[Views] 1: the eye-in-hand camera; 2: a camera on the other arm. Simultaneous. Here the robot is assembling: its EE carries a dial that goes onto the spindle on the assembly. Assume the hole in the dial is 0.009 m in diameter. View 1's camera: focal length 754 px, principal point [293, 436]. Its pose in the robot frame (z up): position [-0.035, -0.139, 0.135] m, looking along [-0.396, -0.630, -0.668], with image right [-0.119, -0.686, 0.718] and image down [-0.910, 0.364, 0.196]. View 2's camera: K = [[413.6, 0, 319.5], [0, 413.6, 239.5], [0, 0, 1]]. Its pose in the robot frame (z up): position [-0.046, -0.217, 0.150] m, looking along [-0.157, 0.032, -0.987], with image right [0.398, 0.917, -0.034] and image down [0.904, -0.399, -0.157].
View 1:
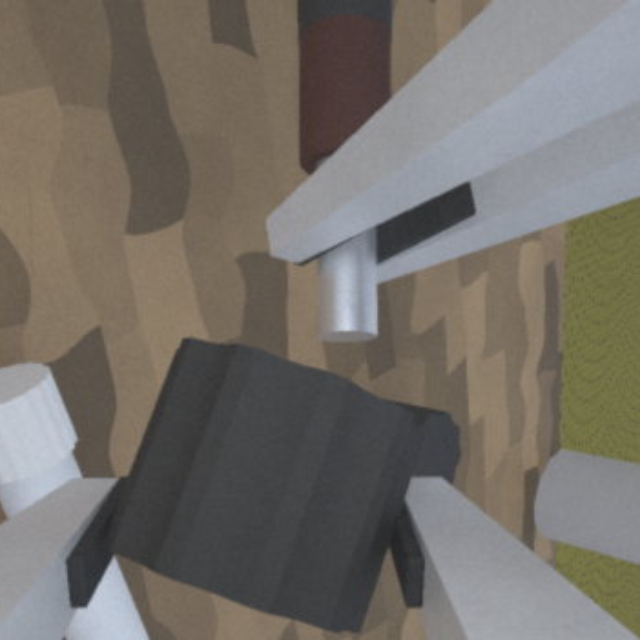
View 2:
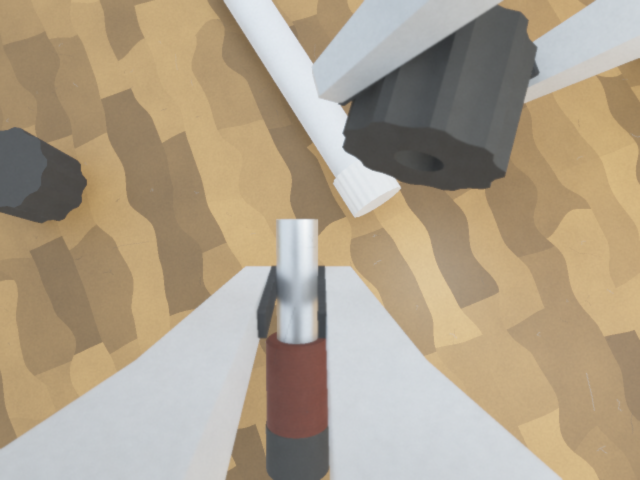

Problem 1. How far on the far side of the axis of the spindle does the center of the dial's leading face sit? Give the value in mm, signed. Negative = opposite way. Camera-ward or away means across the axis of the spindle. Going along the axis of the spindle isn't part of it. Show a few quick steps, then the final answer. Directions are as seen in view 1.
View 1: leading end at [299, 391], spindle at [346, 336]
View 2: leading end at [418, 161], spindle at [296, 219]
Let g be the gap along the axis, d the offset away from view 1's camera, and s the offset to the right in view 1
s ≈ -5.8 mm
In view 1 it looks 5.9 mm out along the axis: 0.98 g + 0.18 d = 5.9
In view 2 it looks 21.4 mm across the axis (right is positive): -0.71 d - 0.71 s = 21.4
Solving: g = 10.5 mm, d = -24.3 mm
=> -24.3
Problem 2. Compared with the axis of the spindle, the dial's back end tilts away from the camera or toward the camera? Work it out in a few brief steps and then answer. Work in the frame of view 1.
If it were straight, the dial would be seen about 84° from end-on
It's seen about 79° from end-on
Its back end leans 84 - 79 = 5° toward the camera, so its leading end points away from the camera
=> toward
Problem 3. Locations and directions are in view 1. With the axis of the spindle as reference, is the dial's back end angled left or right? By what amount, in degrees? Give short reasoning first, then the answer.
Leading end at [299, 391]
20 mm back along its center line: [238, 565]
If it were straight, that would be at [300, 574]
The difference has a component of 61.1 px left
At about 9.28 px/mm, that's 61.1 / 9.28 = 6.6 mm
Its back end leans asin(6.6 / 20) = 19° that way, so its leading end points right
=> left, 19°
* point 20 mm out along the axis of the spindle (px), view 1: [347, 476]
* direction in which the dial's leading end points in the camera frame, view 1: [0.33, -0.94, 0.13]
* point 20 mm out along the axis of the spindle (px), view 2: [296, 121]
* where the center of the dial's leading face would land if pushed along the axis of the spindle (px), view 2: [417, 221]
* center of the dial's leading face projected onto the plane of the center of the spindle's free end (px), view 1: [299, 296]
